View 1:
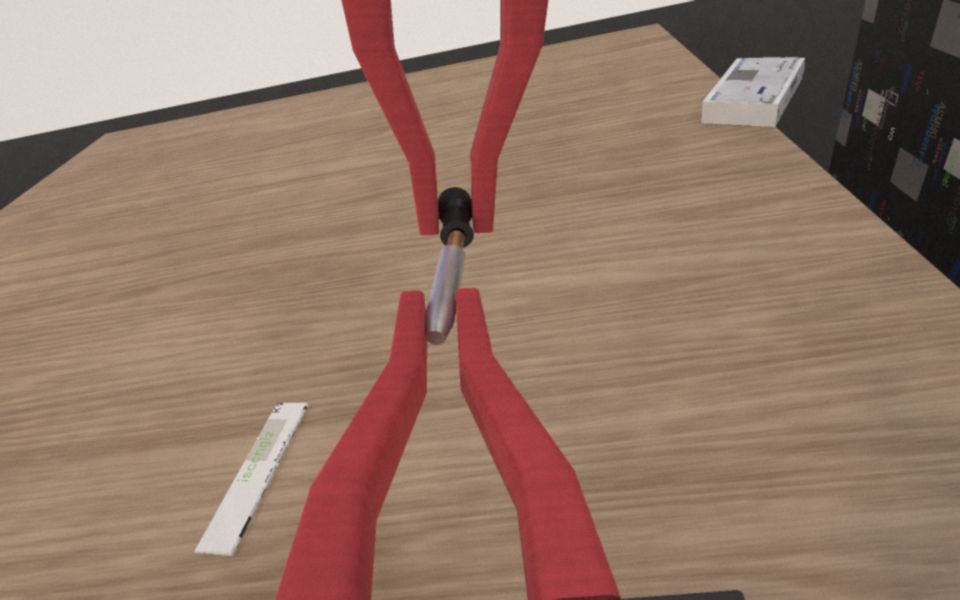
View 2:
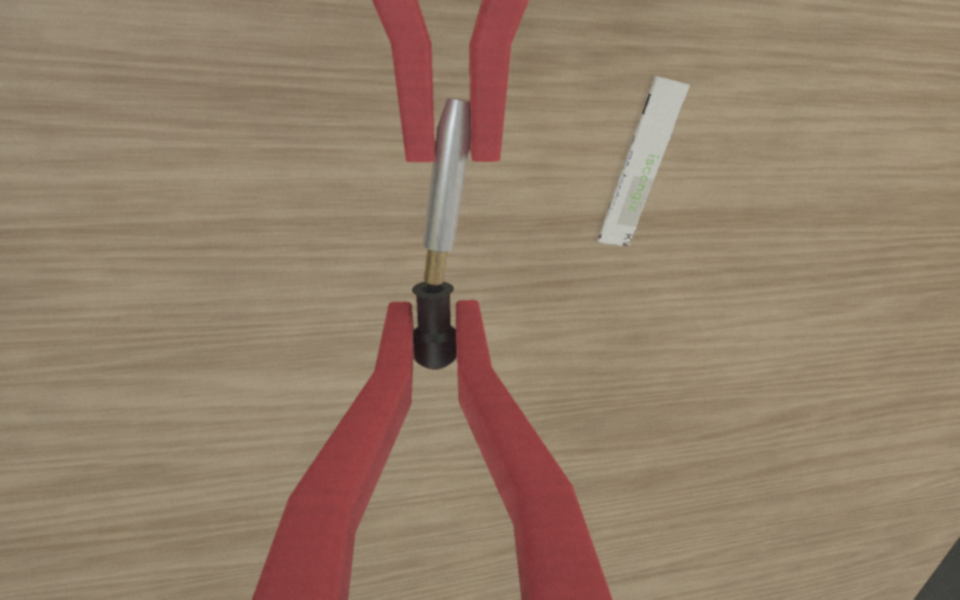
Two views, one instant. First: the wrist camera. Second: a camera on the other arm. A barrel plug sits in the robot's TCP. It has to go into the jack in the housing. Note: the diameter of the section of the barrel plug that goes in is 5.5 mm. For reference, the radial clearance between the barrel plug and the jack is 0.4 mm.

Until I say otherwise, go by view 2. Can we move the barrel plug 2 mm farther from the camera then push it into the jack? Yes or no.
No. Swing the barrel plug's rear end 9.3° left, pivoting on its tip. Then make that move, and slide it straight in.
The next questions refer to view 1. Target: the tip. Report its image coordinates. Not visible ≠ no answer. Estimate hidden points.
x=456, y=235
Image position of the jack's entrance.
x=456, y=235
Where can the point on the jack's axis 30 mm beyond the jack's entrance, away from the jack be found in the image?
x=460, y=290
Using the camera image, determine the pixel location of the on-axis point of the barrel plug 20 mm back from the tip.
x=449, y=272
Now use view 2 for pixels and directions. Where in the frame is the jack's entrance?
x=432, y=289
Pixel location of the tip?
x=432, y=283
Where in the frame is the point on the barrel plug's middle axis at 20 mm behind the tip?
x=442, y=213
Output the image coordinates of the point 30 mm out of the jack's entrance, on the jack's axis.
x=429, y=183
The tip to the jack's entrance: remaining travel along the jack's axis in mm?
3 mm
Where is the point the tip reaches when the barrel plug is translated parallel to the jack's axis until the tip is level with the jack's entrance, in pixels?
x=433, y=291
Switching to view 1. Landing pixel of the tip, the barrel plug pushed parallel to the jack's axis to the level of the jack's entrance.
x=456, y=231
